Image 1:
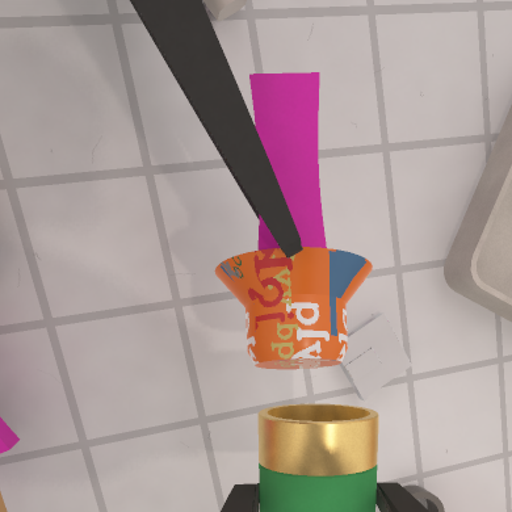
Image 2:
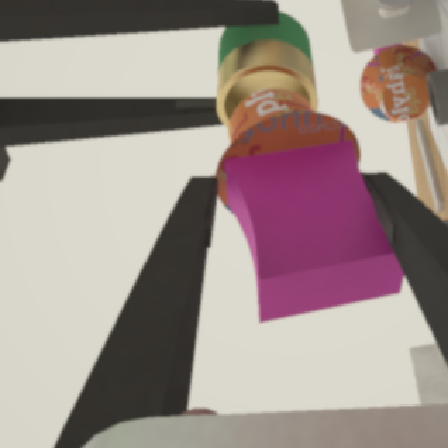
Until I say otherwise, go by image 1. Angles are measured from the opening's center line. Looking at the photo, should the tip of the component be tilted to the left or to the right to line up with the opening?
To the left.

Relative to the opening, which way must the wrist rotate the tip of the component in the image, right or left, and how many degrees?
Left, 3 degrees

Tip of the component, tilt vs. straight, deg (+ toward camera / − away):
11°

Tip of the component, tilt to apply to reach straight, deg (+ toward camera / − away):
-11°

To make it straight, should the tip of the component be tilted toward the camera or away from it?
The tip should be tilted 11° away from the camera.

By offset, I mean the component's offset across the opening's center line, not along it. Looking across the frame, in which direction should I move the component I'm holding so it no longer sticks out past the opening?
To the right.

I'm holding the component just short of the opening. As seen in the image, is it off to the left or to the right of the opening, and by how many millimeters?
To the left, 6 mm

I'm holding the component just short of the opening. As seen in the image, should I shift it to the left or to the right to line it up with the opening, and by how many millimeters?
To the right, 6 mm
